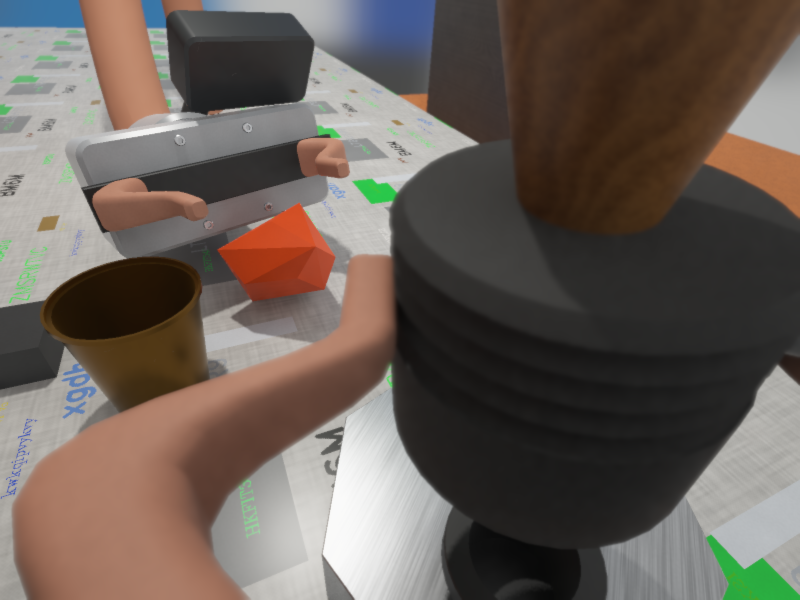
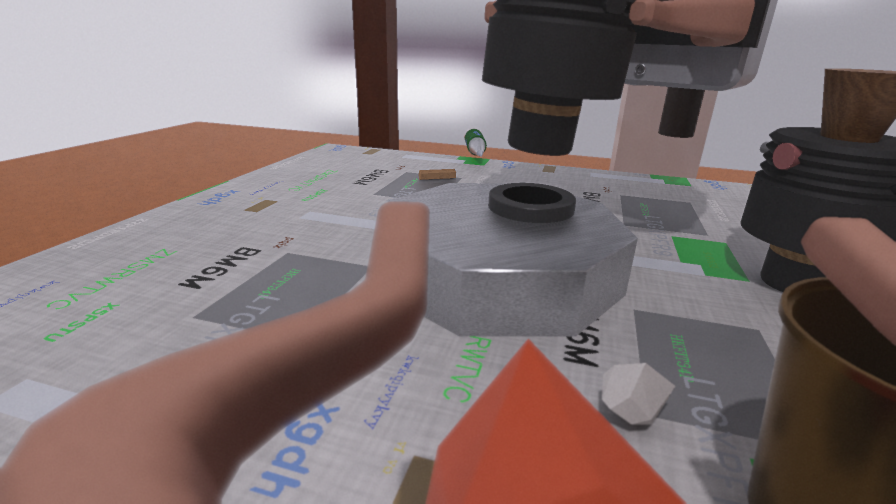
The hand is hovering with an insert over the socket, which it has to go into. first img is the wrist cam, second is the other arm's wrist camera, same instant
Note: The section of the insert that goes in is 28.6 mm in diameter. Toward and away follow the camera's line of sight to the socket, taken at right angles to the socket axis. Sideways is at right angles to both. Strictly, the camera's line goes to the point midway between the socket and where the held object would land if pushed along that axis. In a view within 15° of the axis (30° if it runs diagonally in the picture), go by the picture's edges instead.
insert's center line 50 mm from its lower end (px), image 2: (561, 23)
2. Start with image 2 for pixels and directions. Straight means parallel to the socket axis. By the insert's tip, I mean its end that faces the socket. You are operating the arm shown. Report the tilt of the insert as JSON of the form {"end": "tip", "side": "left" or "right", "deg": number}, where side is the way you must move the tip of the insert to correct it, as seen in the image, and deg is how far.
{"end": "tip", "side": "right", "deg": 4}
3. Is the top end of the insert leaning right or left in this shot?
Right.
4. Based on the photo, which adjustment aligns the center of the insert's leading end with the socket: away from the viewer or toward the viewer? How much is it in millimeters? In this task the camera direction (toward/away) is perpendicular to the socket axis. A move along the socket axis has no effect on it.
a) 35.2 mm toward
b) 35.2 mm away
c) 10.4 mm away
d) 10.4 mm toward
c
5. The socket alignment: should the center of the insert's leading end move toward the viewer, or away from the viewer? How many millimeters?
away, 10.4 mm
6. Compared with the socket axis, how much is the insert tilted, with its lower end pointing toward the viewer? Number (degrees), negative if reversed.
-1
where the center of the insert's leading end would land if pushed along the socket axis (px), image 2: (533, 201)
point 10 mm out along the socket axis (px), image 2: (534, 174)
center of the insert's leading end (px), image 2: (539, 147)
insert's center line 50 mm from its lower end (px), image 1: (558, 307)
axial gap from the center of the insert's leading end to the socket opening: 25.2 mm
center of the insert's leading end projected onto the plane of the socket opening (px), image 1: (496, 516)
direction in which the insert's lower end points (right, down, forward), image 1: [0.02, 0.78, 0.63]
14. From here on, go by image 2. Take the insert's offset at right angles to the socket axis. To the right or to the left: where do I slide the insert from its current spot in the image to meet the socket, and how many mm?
To the left, 0.8 mm
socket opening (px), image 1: (523, 550)
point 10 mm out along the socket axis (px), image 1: (532, 532)
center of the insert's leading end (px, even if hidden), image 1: (515, 465)
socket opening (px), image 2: (532, 194)
